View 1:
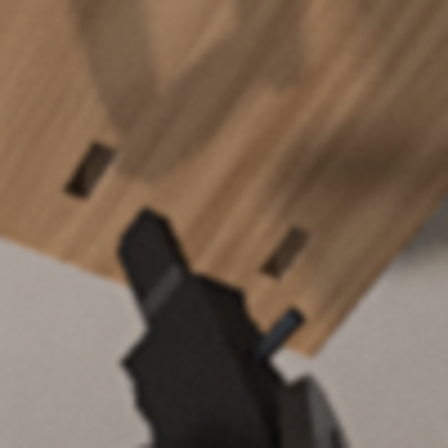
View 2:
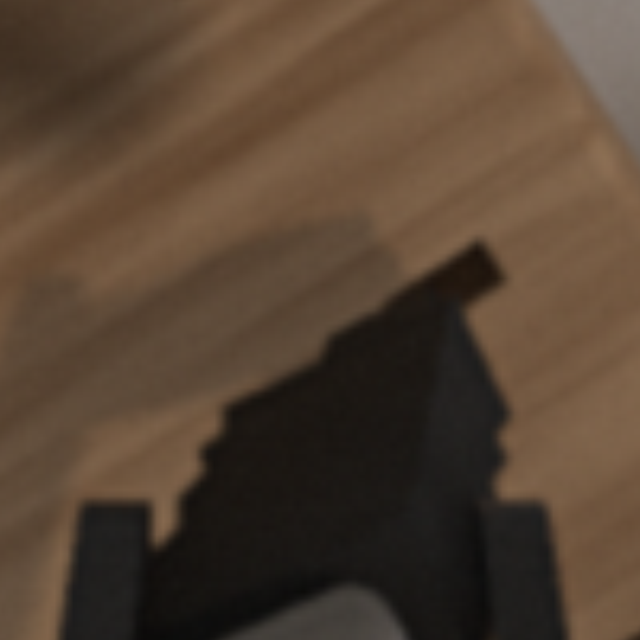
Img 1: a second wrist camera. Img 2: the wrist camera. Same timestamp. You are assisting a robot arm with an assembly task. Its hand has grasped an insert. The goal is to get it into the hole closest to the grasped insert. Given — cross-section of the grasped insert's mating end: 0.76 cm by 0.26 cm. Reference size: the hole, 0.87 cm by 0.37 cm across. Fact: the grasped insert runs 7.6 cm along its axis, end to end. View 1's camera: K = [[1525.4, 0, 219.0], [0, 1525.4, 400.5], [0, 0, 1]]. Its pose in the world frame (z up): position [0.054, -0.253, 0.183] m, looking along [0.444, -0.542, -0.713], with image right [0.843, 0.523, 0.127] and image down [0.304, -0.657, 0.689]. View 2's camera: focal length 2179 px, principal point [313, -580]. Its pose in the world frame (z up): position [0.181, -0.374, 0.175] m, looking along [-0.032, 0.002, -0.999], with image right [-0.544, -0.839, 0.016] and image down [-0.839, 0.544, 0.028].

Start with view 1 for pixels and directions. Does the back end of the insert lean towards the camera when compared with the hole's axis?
no

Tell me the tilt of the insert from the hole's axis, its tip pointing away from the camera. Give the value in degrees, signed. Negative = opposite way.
-5.0

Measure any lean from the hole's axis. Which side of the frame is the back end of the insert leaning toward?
Right

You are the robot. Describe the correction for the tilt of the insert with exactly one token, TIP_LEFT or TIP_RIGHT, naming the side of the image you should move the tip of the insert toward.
TIP_RIGHT

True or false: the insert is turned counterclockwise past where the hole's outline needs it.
False

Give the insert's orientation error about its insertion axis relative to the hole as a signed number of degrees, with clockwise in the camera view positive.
6.4°
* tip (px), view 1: [137, 223]
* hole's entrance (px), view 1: [90, 171]
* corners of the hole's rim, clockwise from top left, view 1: [94, 140], [120, 151], [87, 201], [62, 191]
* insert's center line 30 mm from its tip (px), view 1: [210, 396]
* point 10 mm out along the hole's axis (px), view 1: [96, 219]
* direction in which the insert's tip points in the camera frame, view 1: [-0.31, -0.71, 0.63]
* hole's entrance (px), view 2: [442, 293]
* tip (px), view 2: [391, 318]
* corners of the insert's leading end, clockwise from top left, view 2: [351, 322], [420, 289], [432, 314], [362, 348]
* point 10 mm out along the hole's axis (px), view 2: [453, 357]
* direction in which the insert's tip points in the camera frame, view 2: [0.12, 0.12, 0.99]
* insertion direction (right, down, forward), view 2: [-0.02, -0.03, 1.00]
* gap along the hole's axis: 10 mm
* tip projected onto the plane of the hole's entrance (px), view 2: [384, 254]
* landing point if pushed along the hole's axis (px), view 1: [129, 174]

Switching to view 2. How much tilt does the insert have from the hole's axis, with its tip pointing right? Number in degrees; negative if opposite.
+6.3
